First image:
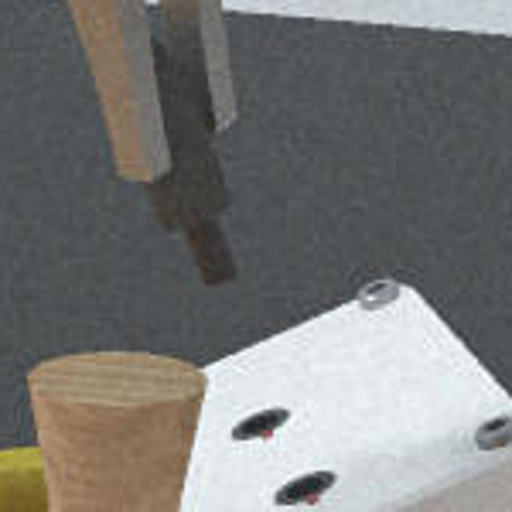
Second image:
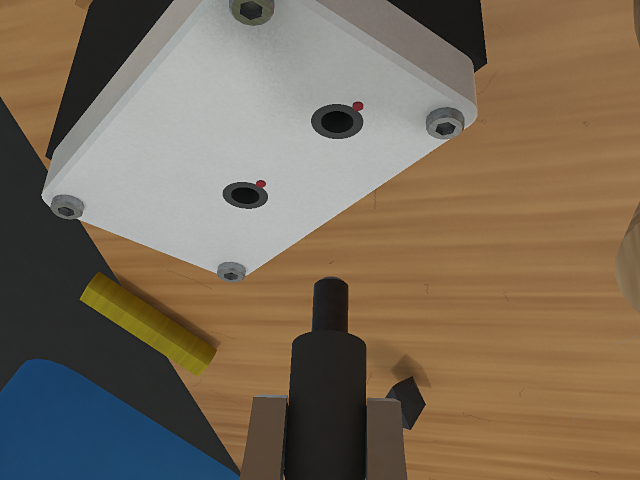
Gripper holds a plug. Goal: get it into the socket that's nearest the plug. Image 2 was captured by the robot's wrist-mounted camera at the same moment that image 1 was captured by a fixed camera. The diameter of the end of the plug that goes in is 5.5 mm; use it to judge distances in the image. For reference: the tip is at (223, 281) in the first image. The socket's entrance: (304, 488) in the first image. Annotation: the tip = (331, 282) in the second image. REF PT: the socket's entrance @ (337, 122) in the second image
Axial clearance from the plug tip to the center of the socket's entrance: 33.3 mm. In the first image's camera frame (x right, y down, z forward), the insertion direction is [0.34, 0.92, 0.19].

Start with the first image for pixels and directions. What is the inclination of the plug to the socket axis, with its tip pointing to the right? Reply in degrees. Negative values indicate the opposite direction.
0
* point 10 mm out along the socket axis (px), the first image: (280, 426)
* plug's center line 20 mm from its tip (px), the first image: (174, 155)
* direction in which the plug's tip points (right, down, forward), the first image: [0.34, 0.92, 0.19]
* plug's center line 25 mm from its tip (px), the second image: (325, 438)
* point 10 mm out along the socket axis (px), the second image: (335, 165)
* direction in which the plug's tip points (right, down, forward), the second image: [0.04, -0.84, 0.54]
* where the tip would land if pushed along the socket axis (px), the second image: (336, 121)
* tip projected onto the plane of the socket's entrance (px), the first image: (305, 488)
